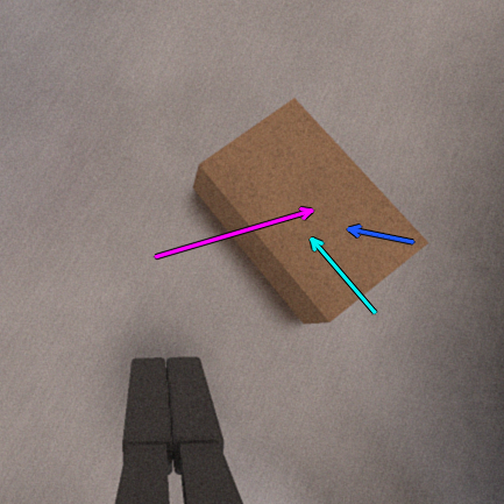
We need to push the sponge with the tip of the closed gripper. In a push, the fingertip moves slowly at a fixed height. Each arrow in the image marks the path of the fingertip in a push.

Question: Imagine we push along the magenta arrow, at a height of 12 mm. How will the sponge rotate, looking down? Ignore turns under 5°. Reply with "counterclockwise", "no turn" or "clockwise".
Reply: no turn
